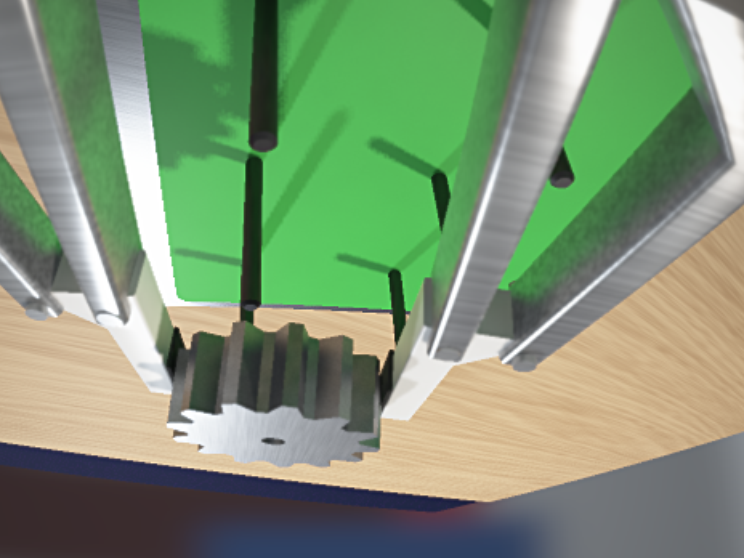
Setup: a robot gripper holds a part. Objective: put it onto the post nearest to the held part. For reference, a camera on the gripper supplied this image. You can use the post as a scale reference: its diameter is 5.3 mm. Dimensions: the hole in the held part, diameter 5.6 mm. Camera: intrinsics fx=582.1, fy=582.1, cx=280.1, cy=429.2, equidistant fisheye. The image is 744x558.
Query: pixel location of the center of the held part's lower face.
[279, 369]

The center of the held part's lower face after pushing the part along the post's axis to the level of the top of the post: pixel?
[279, 298]

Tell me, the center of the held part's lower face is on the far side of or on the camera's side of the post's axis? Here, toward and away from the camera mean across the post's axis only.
camera's side

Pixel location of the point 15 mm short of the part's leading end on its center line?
[274, 428]

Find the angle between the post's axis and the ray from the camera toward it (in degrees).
60.4°

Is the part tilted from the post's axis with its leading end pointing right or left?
right

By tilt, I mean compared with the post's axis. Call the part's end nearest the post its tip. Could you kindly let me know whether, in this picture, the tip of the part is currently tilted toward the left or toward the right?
The tip is tilted toward the right.

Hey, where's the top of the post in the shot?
[250, 307]

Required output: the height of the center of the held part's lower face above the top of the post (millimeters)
19.6 mm

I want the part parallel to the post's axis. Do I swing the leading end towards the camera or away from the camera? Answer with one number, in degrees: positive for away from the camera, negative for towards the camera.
0.5

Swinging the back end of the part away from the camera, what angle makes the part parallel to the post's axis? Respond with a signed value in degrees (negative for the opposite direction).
-0.5

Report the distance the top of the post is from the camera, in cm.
15.3 cm

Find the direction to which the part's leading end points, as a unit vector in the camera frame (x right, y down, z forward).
[0.08, -0.95, 0.30]
